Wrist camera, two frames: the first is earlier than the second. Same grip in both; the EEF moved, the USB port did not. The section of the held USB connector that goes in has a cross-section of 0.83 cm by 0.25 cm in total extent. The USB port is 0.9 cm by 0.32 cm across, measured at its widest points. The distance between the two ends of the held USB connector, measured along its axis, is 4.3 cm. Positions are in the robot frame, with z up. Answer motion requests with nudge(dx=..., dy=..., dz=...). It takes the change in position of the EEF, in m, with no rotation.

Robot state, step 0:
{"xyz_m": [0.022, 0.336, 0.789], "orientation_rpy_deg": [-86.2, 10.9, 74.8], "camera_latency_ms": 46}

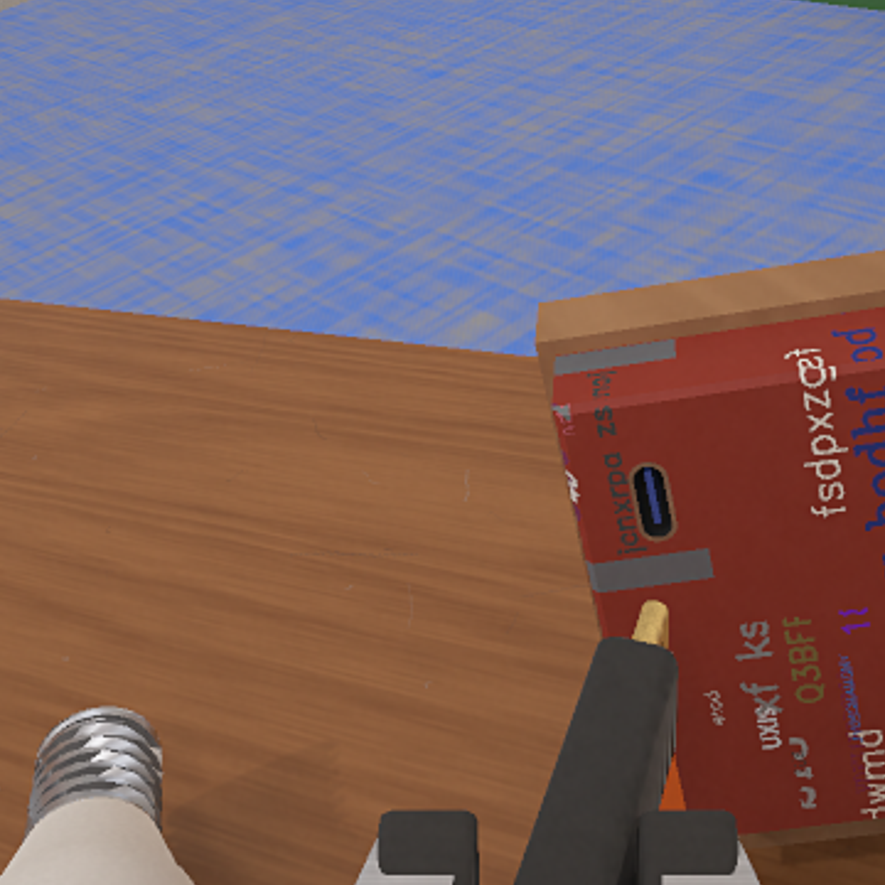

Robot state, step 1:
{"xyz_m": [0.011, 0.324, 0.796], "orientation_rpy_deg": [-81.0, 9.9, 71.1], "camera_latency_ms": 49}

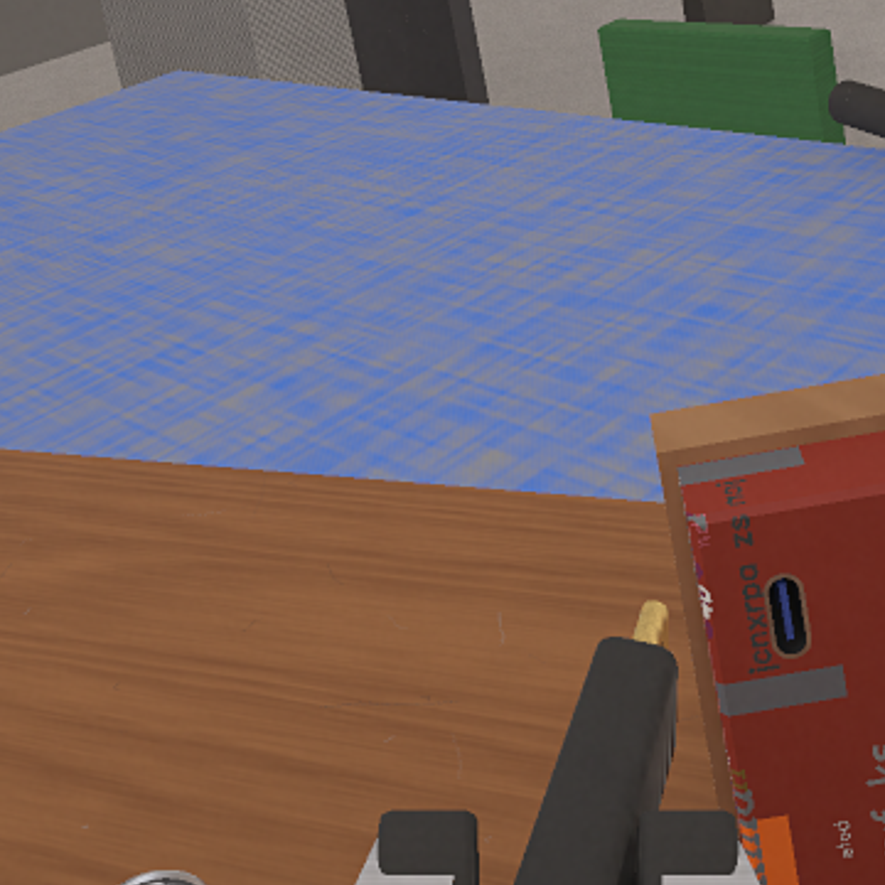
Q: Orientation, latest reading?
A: [-81.0, 9.9, 71.1]
